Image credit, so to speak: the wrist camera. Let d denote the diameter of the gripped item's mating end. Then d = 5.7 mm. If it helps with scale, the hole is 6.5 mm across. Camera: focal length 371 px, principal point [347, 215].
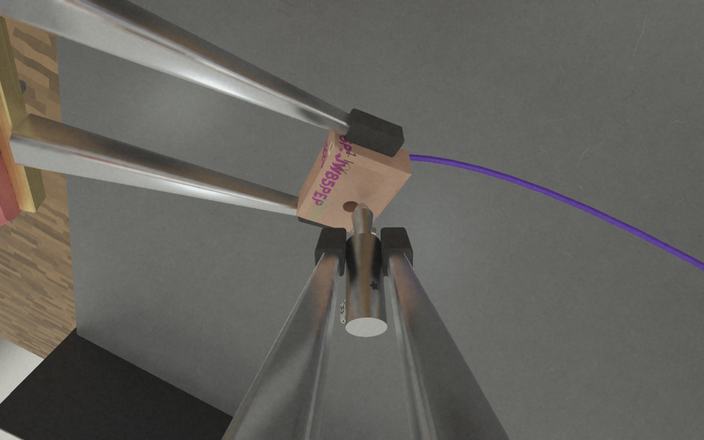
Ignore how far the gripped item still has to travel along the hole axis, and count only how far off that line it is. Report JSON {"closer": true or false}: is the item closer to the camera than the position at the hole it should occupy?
{"closer": true}
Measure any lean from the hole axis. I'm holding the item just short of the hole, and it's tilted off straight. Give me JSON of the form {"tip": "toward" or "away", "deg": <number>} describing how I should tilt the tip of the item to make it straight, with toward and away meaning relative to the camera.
{"tip": "toward", "deg": 2}
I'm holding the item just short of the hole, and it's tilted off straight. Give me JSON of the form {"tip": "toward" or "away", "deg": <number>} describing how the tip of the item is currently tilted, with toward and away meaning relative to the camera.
{"tip": "away", "deg": 2}
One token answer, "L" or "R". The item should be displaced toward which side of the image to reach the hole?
L
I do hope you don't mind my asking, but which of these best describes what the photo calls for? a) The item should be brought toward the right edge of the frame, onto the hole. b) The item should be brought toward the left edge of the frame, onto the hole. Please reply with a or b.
b
